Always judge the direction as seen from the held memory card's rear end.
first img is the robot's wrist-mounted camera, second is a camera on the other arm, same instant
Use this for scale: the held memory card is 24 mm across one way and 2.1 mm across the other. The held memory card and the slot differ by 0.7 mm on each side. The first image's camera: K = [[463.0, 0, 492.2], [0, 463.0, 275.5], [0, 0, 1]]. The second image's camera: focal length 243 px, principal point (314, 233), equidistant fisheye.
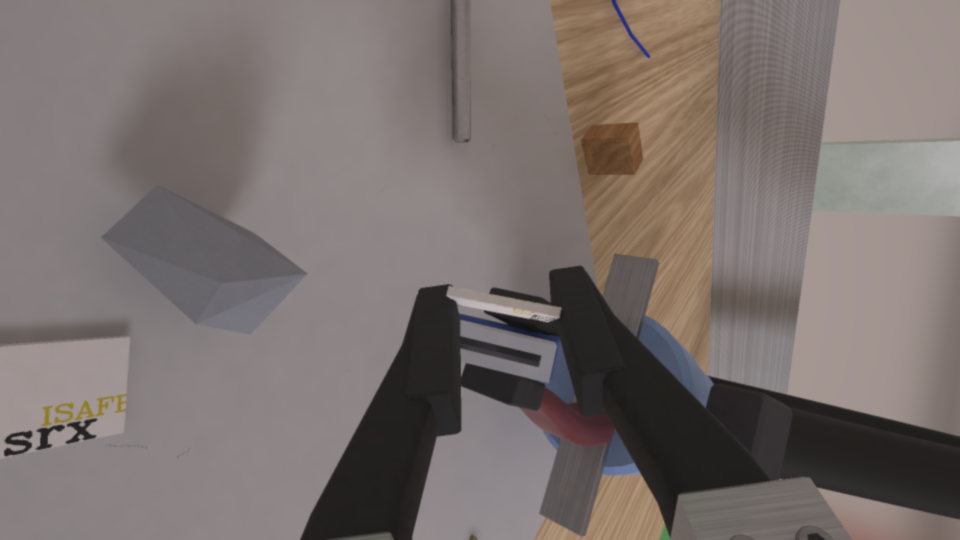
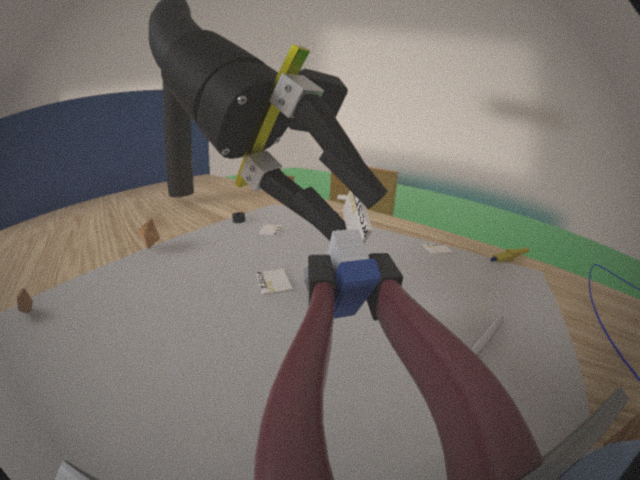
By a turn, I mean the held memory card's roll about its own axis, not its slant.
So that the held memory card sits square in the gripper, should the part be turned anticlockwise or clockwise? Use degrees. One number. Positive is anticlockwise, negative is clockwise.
19
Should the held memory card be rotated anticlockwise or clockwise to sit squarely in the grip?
Anticlockwise
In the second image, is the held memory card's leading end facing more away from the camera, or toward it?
Toward
